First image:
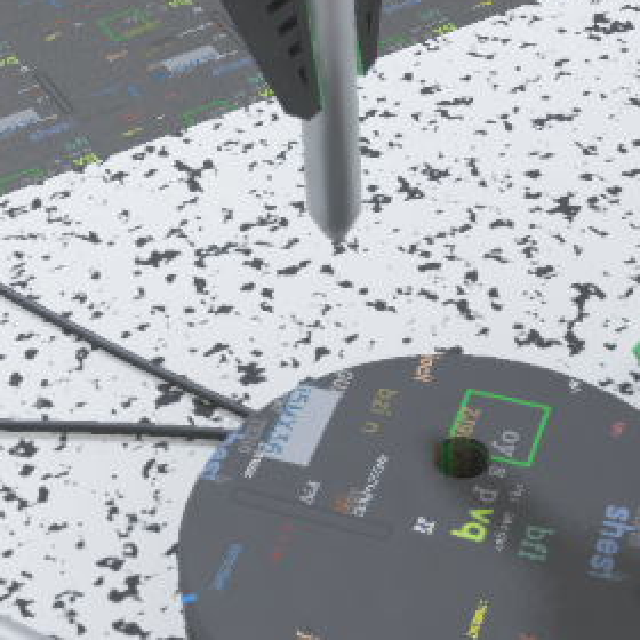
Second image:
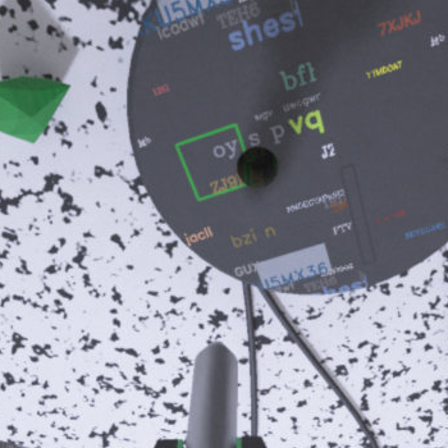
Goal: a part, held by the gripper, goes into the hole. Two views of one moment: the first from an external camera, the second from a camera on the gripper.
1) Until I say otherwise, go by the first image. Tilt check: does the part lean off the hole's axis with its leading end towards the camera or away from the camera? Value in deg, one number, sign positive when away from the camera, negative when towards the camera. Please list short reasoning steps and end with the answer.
If it were straight, the part would be seen about 51° from end-on
It's seen about 51° from end-on
Its back end leans 51 - 51 = 0°
Answer: 0
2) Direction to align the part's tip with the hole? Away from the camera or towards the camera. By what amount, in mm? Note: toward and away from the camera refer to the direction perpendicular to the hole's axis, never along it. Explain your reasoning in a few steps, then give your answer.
The first image: leading end at (335, 233), hole at (461, 457)
The second image: leading end at (217, 348), hole at (257, 167)
Let g be the gap along the axis, d the offset away from the first image's camera, and s the offset to the right in the first image
s ≈ -23.9 mm
In the first image it looks 44.9 mm out along the axis: 0.7 g + 0.72 d + 0.03 s = 44.9
In the second image it looks -15.1 mm across the axis (right is positive): -0.85 d - 0.52 s = -15.1
Solving: g = 31.9 mm, d = 32.4 mm
Answer: Towards, 32.4 mm
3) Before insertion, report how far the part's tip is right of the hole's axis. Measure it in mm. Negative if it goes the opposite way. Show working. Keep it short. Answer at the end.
Leading end at (335, 233), hole at (461, 457)
Gap along the axis ≈ 32.2 mm
Pushed straight in, it lands at (342, 348)
Its miss has a component of 115.8 px left
Scale that way ≈ 4.85 px/mm
Offset = 115.8 / 4.85 = 23.9 mm
Answer: -23.9
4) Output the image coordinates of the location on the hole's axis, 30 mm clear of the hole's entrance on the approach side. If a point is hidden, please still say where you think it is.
(460, 346)
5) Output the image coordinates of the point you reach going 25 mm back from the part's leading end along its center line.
(330, 135)
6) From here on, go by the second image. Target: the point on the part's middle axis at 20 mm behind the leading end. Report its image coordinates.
(214, 397)
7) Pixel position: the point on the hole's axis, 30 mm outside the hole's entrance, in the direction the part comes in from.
(261, 212)
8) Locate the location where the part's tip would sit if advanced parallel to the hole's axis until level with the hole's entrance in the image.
(219, 286)
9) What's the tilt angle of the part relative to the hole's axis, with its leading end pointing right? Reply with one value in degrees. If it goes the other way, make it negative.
0
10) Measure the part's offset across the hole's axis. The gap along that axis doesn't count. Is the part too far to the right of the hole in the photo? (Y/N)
N
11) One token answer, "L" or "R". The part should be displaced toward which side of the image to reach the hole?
R
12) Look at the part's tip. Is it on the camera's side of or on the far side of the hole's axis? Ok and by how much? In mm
Far side, 38.6 mm
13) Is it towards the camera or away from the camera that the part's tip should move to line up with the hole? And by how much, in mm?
Towards, 38.6 mm
